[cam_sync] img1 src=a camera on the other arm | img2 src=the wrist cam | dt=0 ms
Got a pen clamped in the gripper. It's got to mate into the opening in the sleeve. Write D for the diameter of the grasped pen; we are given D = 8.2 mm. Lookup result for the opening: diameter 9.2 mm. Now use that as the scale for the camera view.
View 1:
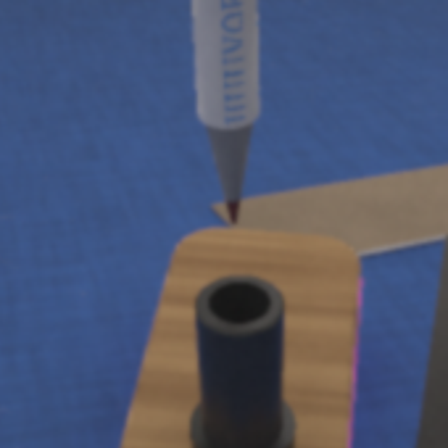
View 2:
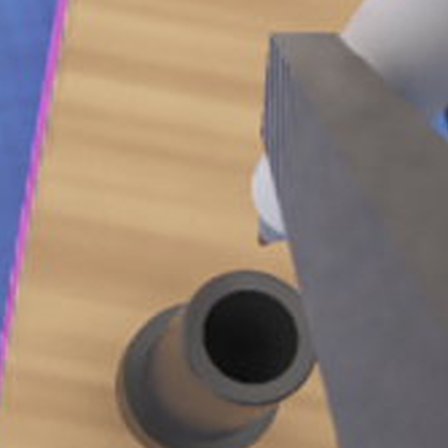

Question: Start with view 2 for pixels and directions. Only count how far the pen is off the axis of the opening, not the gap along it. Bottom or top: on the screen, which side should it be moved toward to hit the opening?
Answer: bottom
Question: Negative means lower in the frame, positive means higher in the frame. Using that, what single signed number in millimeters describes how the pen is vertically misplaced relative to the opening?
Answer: +7.1 mm
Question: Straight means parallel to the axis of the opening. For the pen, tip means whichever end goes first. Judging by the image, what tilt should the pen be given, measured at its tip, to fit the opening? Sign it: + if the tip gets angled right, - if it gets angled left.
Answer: -2°
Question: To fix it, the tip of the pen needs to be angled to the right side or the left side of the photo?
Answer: It needs to be angled to the left side.
